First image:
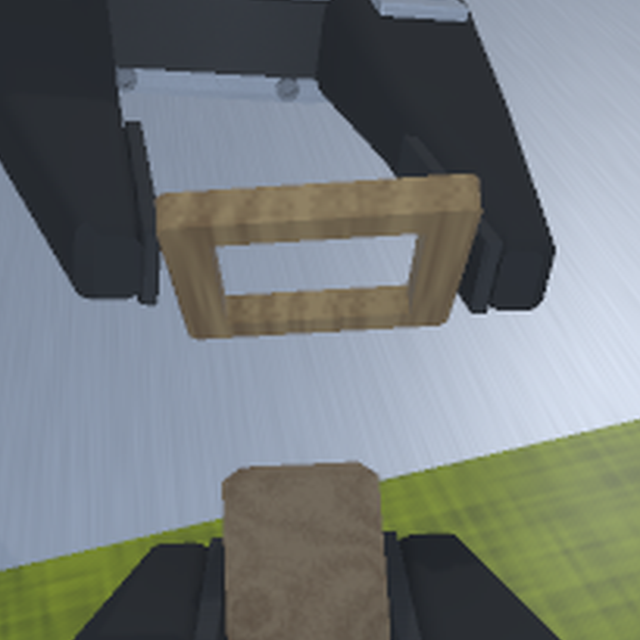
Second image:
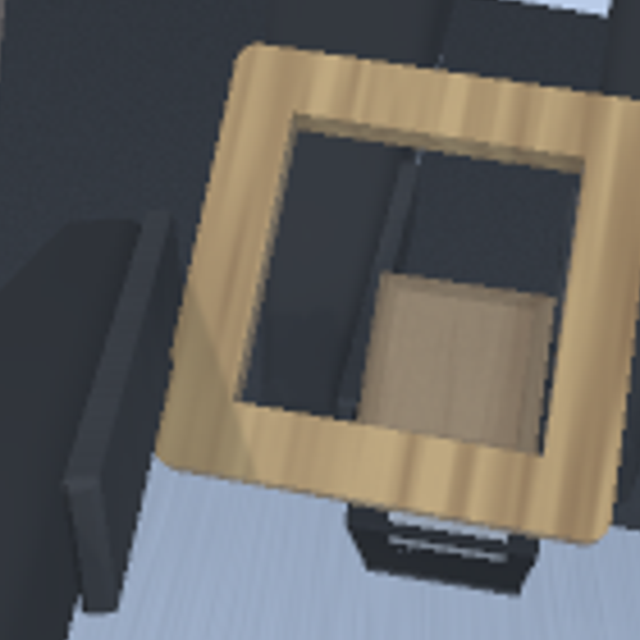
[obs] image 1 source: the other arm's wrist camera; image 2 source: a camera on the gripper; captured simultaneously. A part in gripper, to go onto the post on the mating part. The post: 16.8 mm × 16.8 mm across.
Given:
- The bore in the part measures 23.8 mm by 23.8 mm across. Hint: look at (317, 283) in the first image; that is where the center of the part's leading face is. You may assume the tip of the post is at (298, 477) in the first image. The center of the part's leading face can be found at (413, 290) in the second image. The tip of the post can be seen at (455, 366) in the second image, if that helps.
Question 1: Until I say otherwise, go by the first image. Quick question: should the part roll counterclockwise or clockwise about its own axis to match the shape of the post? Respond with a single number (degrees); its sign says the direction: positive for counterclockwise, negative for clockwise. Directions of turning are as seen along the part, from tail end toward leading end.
1

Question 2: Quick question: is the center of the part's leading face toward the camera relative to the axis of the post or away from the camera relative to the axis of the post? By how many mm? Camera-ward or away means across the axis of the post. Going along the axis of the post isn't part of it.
0.6 mm toward

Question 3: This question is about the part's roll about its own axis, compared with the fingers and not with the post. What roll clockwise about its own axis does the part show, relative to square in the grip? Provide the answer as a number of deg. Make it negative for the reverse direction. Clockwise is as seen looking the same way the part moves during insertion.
13

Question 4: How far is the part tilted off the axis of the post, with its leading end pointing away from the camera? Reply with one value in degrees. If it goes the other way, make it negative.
0

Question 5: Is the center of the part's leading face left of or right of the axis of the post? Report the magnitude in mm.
3.5 mm right

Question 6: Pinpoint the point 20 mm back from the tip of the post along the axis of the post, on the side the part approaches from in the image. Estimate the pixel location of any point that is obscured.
(290, 315)

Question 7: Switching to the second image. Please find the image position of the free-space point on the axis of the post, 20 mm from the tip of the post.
(456, 316)

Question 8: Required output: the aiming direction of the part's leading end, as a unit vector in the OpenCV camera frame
[0.07, 0.35, 0.93]

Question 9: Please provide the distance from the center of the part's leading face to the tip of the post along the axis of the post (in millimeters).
23.8

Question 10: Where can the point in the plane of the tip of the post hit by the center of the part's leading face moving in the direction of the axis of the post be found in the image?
(419, 352)

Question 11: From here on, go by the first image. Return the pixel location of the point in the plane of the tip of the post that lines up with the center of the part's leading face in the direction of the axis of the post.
(329, 474)
